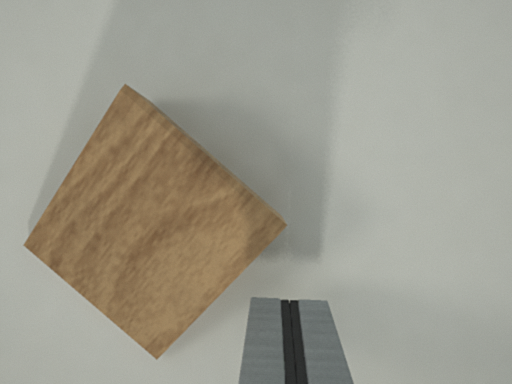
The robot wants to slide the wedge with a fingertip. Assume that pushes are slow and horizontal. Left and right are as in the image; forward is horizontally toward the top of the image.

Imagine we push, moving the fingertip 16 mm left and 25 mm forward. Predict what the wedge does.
It slides, and turns counterclockwise by about 20° (seen from above).
